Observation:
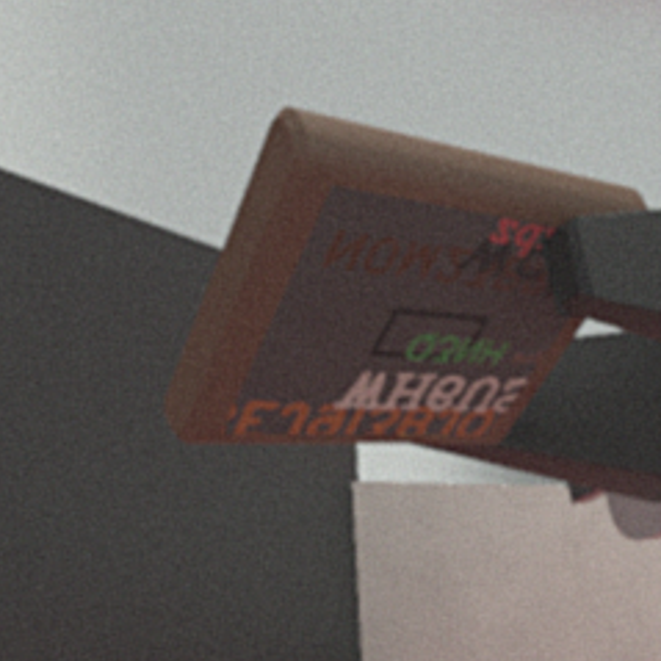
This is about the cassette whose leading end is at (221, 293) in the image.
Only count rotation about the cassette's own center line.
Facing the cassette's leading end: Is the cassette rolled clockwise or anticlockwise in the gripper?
anticlockwise
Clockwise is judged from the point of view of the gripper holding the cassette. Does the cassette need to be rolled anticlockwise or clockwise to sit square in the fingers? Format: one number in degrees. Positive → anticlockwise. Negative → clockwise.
21
